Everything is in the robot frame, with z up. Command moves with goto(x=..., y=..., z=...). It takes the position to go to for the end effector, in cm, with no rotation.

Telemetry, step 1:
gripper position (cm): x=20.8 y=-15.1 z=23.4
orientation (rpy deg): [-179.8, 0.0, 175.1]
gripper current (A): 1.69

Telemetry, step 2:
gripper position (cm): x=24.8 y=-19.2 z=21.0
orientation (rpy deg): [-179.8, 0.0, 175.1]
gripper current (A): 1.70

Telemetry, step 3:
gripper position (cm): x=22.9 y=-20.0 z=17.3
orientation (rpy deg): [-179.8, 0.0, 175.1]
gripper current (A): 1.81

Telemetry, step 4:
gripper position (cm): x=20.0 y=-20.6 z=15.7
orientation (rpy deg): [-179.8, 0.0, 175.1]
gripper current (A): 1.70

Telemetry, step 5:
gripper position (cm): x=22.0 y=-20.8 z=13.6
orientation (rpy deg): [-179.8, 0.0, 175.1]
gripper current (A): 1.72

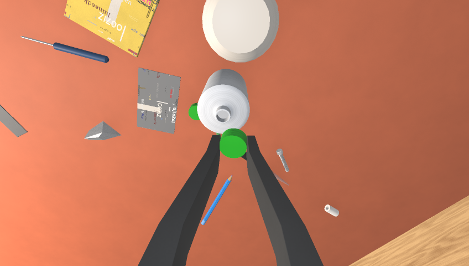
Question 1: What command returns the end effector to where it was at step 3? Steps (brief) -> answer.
Now at x=22.0 y=-20.8 z=13.6
Move by x=0.9 y=0.8 z=3.7
x: 22.0 + 0.9 = 22.9
y: -20.8 + 0.8 = -20.0
z: 13.6 + 3.7 = 17.3
Answer: goto(x=22.9, y=-20.0, z=17.3)
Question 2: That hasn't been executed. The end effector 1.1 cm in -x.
goto(x=20.9, y=-20.8, z=13.6)
